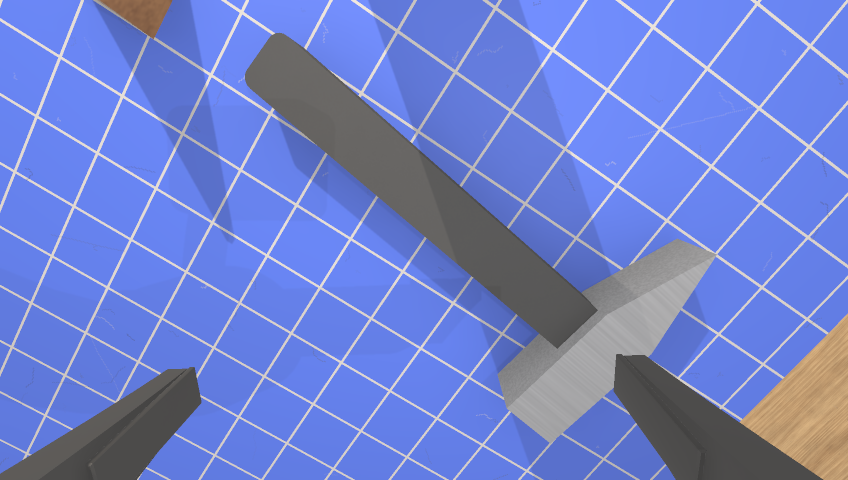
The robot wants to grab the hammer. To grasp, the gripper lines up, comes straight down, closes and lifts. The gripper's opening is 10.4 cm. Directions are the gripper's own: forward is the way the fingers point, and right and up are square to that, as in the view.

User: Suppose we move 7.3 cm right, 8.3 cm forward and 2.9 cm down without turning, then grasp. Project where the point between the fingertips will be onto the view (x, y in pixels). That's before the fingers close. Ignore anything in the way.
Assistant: (578, 326)

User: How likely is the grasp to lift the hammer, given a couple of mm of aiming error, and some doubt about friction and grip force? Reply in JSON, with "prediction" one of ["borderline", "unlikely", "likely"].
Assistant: {"prediction": "borderline"}
